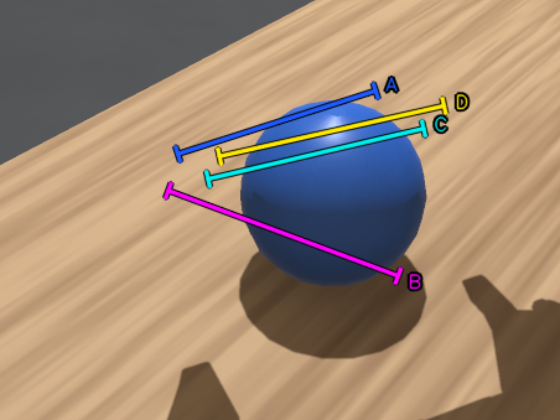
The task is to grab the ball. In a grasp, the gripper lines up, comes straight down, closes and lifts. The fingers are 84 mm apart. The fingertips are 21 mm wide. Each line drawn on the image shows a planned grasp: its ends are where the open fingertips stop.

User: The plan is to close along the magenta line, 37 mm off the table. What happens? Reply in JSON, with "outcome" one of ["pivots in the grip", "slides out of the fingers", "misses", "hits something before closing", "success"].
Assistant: {"outcome": "slides out of the fingers"}
